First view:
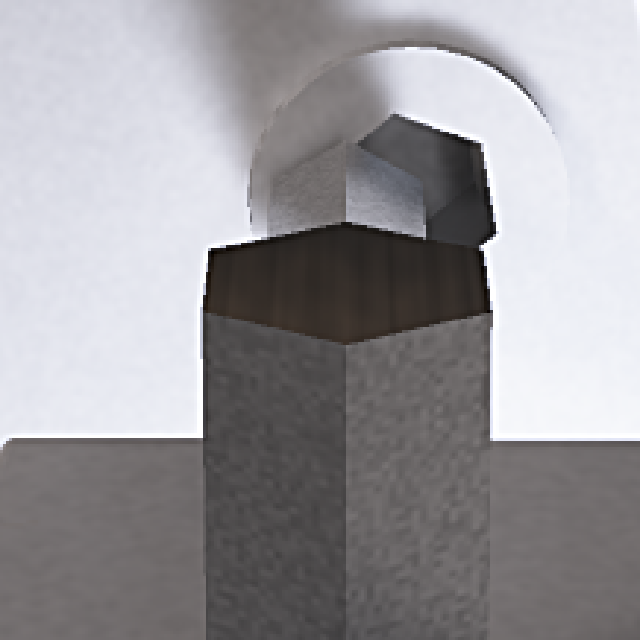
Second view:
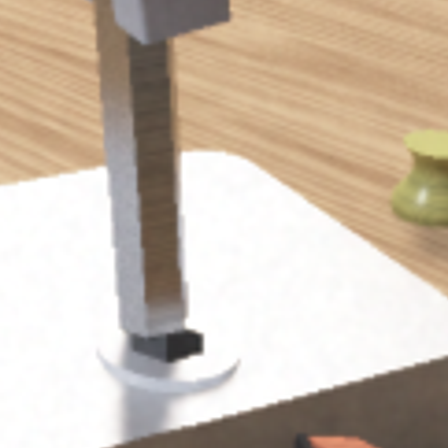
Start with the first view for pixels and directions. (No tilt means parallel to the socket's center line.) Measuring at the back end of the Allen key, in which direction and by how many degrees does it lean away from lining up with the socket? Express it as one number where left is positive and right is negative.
+5°

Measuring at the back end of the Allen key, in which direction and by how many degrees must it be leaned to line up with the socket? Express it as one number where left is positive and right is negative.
-5°

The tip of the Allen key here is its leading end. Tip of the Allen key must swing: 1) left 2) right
1

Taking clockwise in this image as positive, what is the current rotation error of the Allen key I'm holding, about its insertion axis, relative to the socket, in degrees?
+9°

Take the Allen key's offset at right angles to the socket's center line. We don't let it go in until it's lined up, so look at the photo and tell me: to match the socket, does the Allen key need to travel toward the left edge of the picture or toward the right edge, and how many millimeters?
Toward the right edge, 3.3 mm

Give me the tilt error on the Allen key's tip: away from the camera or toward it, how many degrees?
Toward the camera, 4°
